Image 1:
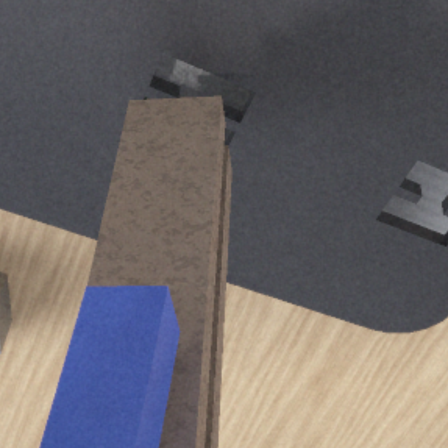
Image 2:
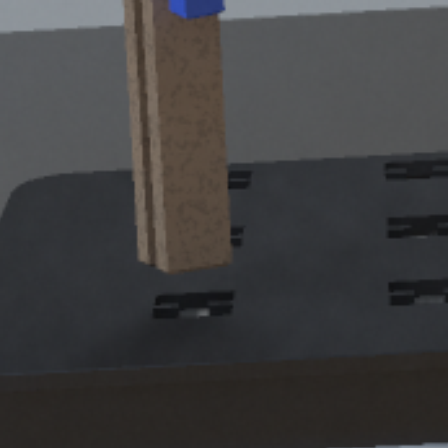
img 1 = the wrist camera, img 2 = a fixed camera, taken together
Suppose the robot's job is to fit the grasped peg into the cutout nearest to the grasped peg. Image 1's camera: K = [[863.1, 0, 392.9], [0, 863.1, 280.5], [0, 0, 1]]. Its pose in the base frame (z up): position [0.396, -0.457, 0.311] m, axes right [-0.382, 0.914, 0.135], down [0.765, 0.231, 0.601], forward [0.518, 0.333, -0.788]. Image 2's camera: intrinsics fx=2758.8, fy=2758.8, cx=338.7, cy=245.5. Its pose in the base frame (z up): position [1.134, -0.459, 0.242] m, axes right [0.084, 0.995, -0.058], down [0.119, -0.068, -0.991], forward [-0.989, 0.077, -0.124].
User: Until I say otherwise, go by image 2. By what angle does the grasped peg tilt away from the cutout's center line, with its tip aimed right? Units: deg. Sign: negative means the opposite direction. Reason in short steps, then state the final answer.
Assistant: Tip at [185, 265]
50 mm back along its center line: [173, 58]
If it were straight, that would be at [169, 61]
The difference has a component of 5.0 px right
At about 4.25 px/mm, that's 5.0 / 4.25 = 1.2 mm
Its tail end leans asin(1.2 / 50) = 1° that way, so its tip points left
Final answer: -1

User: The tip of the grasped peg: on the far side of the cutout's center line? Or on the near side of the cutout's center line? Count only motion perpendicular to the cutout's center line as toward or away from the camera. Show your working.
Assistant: Image 2: tip at [185, 265], cutout at [193, 304]
Image 1: tip at [182, 134], cutout at [193, 110]
Let g be the gap along the axis, d the offset away from image 2's camera, and s the offset to the right in image 2
s ≈ -1.2 mm
In image 2 it looks 9.6 mm out along the axis: 0.95 g + 0.3 d = 9.6
In image 1 it looks 4.9 mm out along the axis: 0.58 g - 0.81 d + 0.1 s = 4.9
Solving: g = 9.8 mm, d = 0.8 mm
Final answer: Far side

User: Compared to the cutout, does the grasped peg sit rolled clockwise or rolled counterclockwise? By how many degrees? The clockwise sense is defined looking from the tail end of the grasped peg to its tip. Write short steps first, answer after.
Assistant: Across its tip, its midline runs from [156, 269] to [213, 260]
Matched to the cutout, that would run from [154, 266] to [216, 263]
So it's rolled about 28° counterclockwise
Final answer: 28 degrees counterclockwise

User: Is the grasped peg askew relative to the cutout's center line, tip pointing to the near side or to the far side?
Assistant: Near side

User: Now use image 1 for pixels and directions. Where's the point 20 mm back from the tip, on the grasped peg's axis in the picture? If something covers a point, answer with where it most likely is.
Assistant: [174, 195]

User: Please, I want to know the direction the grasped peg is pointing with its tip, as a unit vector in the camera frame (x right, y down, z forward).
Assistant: [-0.11, -0.67, 0.74]

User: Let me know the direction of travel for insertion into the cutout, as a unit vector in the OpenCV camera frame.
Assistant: [-0.06, -0.71, 0.70]

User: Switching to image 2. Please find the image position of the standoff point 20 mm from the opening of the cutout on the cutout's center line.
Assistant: [187, 224]

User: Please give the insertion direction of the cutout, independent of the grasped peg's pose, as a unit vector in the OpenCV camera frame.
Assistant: [0.06, 0.96, 0.28]

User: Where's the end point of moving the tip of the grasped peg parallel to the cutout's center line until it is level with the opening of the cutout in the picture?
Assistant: [188, 304]

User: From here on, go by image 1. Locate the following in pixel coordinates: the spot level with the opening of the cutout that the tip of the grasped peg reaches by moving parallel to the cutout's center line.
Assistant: [188, 105]

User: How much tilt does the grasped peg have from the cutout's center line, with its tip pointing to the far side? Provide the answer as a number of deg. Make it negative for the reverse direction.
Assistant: 4

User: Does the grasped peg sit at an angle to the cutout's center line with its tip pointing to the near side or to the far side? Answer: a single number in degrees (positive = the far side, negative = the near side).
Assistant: 4
